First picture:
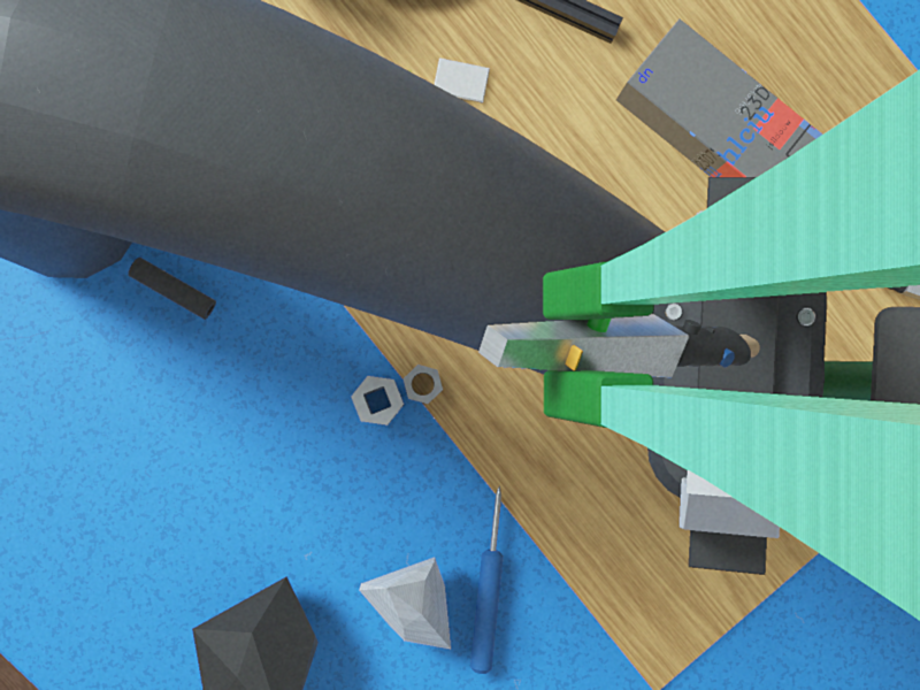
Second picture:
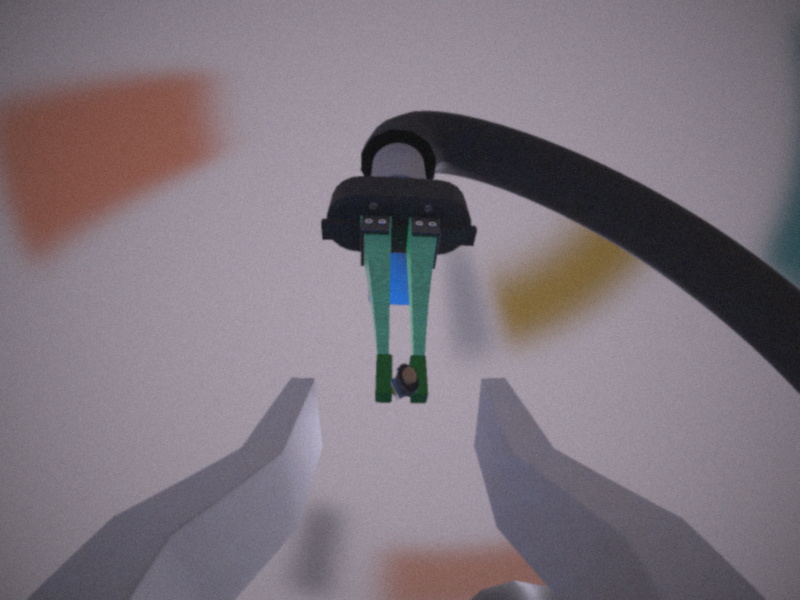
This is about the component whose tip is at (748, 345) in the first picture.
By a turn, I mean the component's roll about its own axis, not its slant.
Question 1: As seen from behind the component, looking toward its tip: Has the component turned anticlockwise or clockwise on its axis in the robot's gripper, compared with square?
clockwise
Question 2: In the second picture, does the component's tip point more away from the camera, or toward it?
toward
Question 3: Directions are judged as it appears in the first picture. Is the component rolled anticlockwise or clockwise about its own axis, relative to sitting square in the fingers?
clockwise
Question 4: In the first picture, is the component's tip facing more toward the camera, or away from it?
away
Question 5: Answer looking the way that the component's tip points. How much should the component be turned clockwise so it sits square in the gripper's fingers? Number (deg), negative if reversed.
-27
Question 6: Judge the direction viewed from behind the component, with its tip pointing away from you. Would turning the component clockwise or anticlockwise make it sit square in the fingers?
anticlockwise
